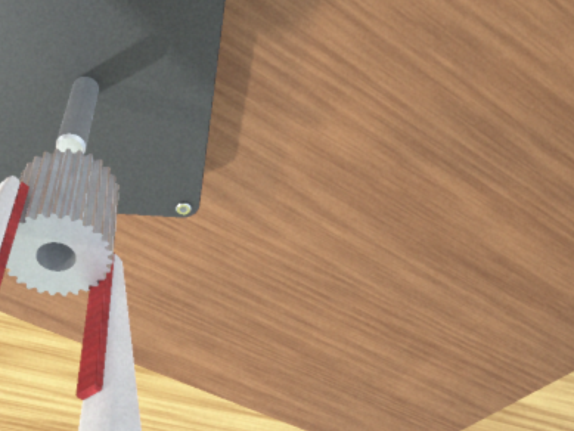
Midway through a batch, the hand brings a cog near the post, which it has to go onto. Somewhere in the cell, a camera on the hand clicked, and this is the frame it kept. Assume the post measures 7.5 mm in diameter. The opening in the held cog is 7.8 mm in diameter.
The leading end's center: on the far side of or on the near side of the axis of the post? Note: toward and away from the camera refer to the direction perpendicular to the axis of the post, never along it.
Near side
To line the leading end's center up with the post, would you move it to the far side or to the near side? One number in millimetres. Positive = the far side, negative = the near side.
3.1
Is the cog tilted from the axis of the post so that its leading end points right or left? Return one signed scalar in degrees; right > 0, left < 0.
-1
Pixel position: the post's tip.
[70, 148]
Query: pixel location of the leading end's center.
[69, 189]
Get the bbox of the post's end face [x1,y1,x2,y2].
[58, 137, 82, 157]
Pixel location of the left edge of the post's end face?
[58, 144]
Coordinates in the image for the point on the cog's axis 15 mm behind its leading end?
[60, 234]
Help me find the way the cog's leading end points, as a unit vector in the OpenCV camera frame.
[-0.01, -0.60, 0.80]
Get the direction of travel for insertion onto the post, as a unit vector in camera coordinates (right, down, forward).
[0.02, -0.63, 0.78]
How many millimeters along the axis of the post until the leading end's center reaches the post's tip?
19.1 mm
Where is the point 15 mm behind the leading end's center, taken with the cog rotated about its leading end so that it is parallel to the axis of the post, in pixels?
[58, 236]
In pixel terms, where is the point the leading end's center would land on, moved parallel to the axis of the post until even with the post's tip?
[81, 140]
